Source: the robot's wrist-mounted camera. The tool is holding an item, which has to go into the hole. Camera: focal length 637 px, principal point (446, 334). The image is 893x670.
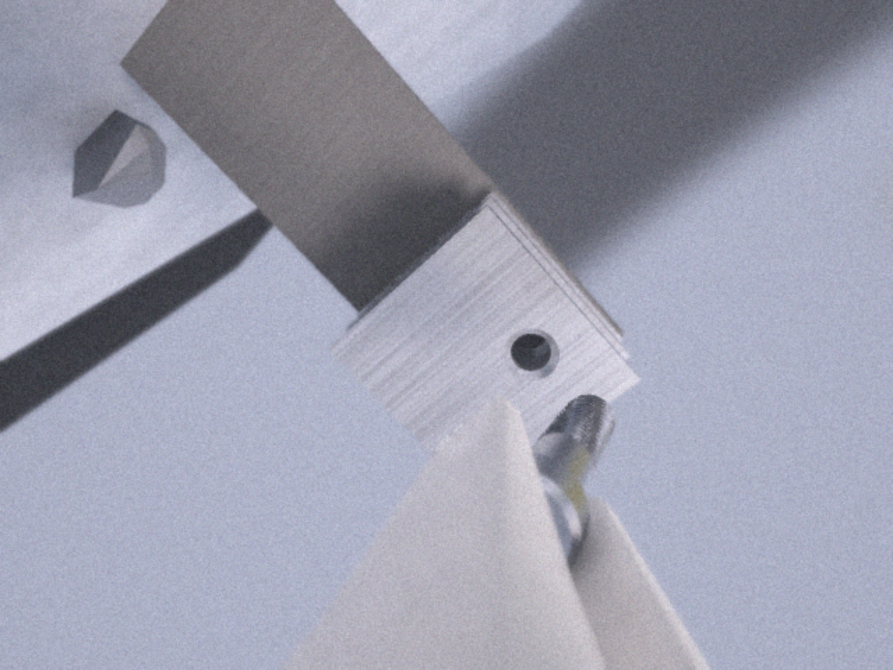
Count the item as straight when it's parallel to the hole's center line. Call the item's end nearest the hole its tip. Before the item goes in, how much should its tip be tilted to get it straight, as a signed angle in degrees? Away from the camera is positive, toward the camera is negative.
-12°
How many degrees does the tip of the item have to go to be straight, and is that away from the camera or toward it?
12°, toward the camera
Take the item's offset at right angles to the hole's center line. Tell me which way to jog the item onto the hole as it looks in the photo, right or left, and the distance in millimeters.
Left, 10.9 millimeters
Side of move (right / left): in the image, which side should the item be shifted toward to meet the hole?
Left
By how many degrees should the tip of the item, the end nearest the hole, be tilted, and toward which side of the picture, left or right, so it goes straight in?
14° to the left
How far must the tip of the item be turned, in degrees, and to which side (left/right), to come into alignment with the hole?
14 degrees, left
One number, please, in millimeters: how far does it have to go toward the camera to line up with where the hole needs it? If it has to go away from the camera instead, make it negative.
-0.9 mm
